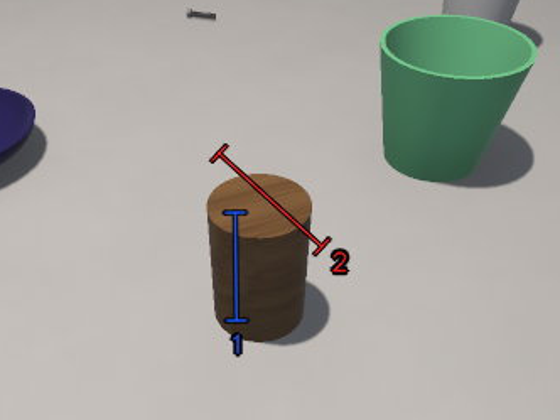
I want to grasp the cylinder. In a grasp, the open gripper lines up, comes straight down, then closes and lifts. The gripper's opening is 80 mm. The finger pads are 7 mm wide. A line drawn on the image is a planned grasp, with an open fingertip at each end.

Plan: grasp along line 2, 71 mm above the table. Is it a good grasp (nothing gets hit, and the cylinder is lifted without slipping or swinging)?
No.
